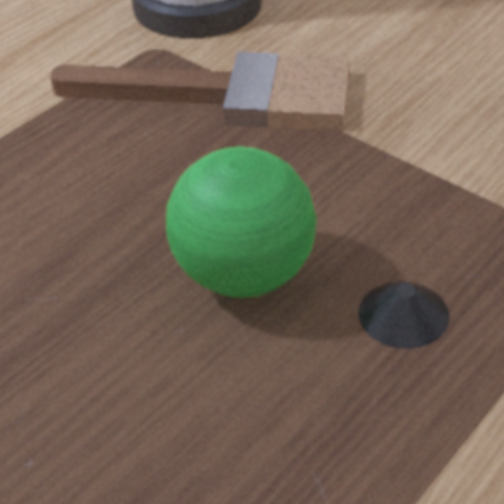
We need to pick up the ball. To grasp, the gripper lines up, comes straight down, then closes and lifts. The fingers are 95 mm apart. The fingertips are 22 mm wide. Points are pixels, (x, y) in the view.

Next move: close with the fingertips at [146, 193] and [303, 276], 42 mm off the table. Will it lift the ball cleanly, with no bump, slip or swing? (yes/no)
yes
